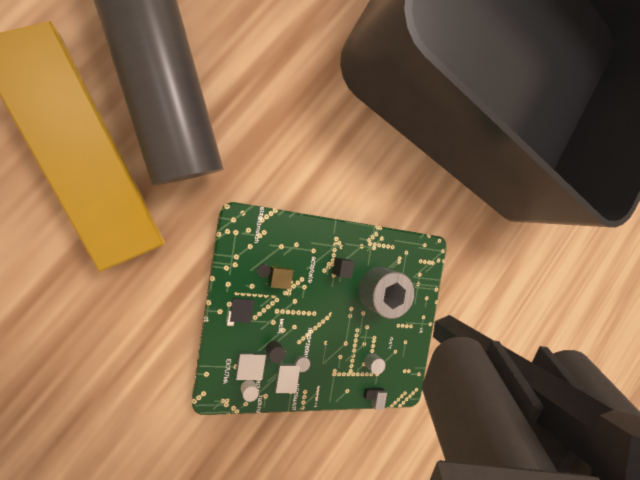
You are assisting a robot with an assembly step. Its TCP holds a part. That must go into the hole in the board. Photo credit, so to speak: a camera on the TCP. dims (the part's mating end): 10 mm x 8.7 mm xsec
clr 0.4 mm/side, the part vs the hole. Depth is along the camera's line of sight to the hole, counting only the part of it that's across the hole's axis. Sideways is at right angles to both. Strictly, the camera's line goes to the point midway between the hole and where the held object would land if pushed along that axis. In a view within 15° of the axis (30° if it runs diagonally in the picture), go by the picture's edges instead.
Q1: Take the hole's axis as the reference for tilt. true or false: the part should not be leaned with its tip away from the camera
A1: true
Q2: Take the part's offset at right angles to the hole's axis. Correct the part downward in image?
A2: No
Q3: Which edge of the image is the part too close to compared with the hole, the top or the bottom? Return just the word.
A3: bottom
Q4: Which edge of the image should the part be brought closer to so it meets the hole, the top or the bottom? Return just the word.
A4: top
